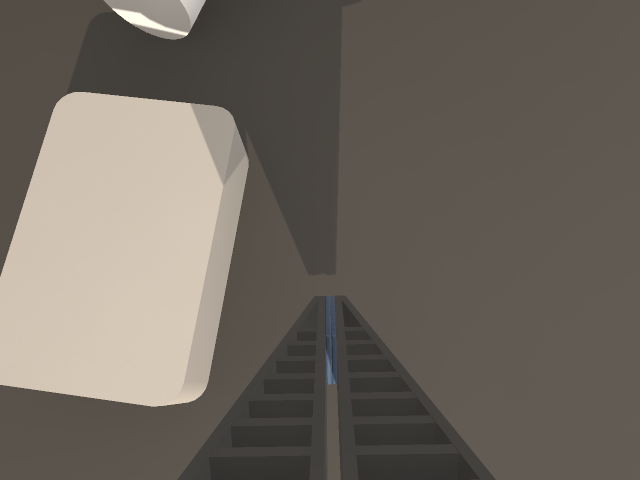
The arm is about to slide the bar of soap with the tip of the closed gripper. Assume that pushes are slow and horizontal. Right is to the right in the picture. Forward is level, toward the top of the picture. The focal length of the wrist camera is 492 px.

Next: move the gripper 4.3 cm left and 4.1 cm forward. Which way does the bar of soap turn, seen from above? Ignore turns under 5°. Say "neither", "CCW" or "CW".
CCW

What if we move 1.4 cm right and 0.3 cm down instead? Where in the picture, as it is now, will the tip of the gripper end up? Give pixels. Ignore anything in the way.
(377, 318)

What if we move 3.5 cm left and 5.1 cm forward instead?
(221, 159)

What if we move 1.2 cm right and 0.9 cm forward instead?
(369, 288)
